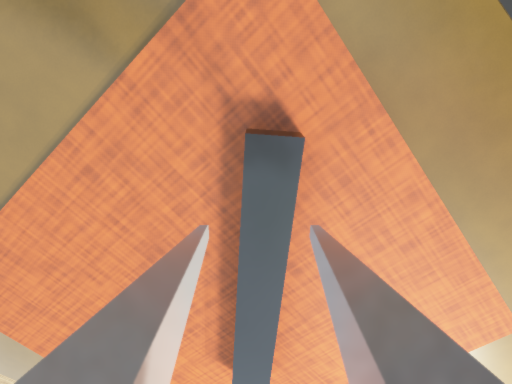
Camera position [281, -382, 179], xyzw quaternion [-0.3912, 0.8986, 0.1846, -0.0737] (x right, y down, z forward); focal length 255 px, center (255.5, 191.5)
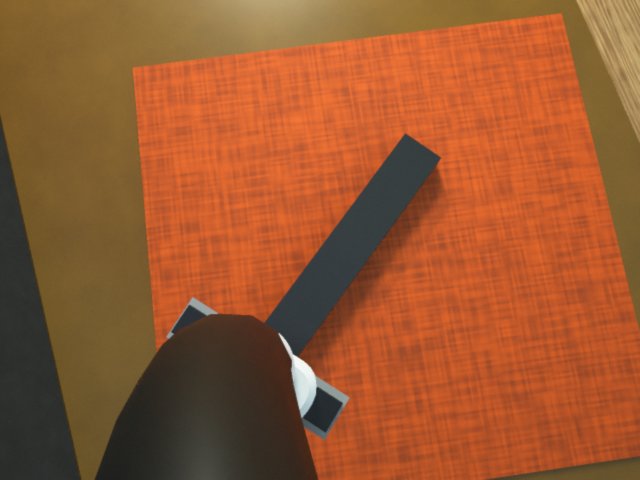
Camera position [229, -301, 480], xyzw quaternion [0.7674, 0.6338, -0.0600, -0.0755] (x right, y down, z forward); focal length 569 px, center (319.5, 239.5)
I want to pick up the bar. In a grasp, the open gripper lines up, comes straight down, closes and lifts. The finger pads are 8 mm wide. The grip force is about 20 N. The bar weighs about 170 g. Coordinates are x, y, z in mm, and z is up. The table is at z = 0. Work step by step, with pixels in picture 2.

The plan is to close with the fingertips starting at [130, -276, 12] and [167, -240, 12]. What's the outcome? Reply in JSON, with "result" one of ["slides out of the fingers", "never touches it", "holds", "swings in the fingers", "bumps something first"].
Open fingertips: [325, 228] and [376, 262]
Their height above the table: 12 mm
Way in: clear.
The fingers overlap it by 8 mm from their tips.
Width at the pads: 37 mm
Once gripped, the pads press on it head-on.
Weight: about 170 g
Center of mass: [334, 268], 24 mm horizontally from the middle of where it's gripped
The pads can hold that.
Answer: {"result": "holds"}
